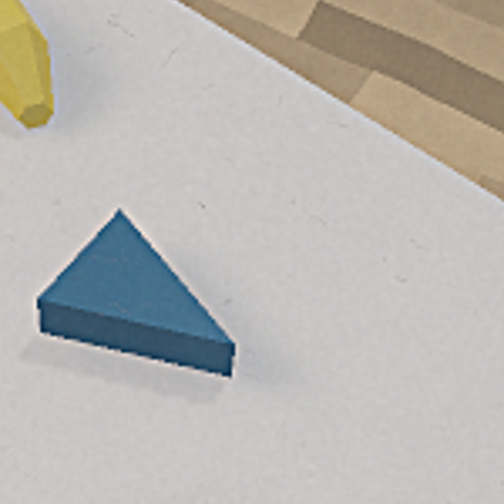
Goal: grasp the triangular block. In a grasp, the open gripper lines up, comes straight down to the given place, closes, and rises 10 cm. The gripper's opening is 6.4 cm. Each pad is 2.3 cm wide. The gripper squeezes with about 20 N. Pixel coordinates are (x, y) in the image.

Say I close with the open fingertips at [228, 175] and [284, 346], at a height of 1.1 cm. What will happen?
The fingers miss it, and close on air.
